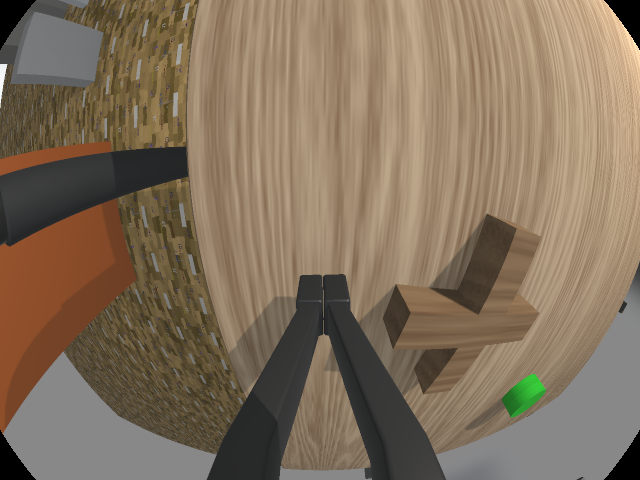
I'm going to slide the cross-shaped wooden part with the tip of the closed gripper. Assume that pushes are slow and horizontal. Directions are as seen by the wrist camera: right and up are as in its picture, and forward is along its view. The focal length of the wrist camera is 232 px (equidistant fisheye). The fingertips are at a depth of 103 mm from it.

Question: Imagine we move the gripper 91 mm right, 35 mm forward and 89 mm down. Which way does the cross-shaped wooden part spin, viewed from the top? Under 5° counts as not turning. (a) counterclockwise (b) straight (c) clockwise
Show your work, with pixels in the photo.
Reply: The push goes from [323, 291] to [440, 385].
In the photo, it goes mostly right.
The center of mass is at [472, 318].
The push's line passes below the center of mass.
Pushing right, below the center of mass, turns it counterclockwise.
Answer: a
